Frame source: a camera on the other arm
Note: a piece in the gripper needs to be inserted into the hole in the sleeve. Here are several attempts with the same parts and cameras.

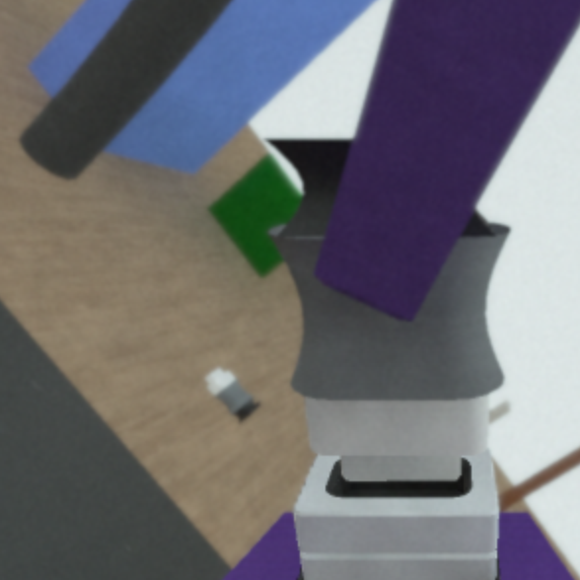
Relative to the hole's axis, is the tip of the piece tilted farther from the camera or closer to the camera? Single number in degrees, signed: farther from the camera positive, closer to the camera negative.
0
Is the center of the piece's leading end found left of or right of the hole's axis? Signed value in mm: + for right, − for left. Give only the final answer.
0.4
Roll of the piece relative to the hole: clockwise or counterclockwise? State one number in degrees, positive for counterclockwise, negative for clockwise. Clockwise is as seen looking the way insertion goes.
0
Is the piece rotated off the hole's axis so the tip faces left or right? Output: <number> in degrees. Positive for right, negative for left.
0
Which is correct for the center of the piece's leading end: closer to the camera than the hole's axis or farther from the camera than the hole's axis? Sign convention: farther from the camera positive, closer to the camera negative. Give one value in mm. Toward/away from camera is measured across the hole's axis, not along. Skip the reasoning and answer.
0.1

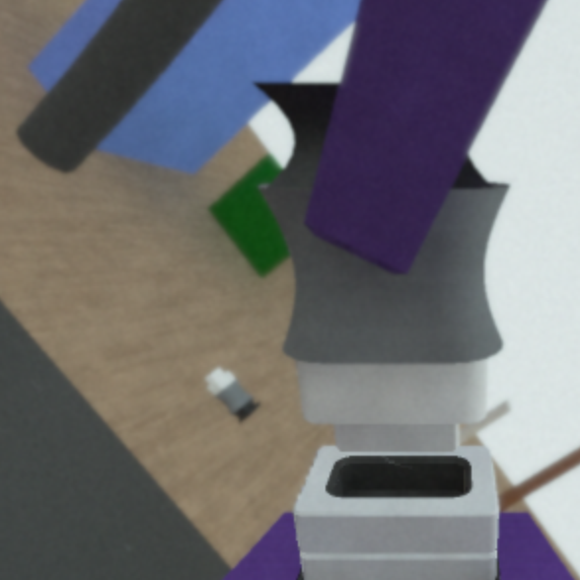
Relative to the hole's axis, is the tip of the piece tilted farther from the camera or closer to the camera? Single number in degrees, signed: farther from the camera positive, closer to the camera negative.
0
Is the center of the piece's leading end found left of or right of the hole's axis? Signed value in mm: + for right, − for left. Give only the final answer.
0.0
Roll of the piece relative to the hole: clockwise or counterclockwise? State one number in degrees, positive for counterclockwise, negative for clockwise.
0
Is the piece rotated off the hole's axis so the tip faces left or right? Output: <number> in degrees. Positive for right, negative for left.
0
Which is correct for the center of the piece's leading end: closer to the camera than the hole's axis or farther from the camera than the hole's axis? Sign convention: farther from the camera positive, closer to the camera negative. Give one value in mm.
0.0

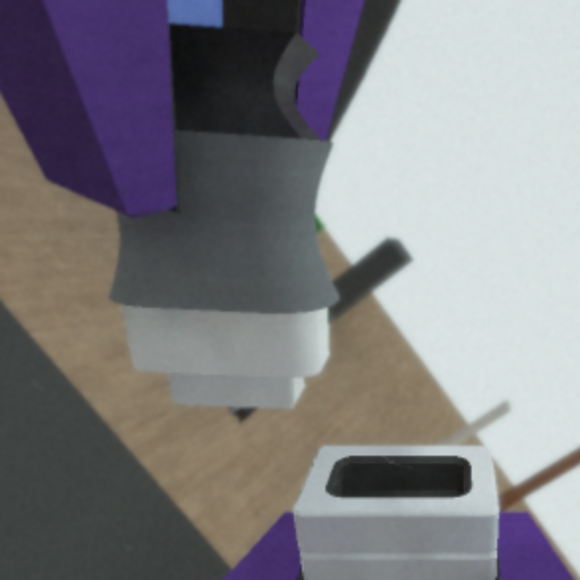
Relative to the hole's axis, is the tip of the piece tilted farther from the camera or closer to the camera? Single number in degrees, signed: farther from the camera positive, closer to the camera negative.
0
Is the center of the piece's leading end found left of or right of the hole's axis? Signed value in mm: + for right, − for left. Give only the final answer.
-22.9
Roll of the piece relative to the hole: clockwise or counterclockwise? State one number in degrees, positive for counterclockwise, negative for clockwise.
2
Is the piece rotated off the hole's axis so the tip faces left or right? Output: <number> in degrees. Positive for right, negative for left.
-4
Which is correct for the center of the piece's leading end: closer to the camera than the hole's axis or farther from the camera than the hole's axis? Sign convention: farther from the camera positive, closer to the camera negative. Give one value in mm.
9.9
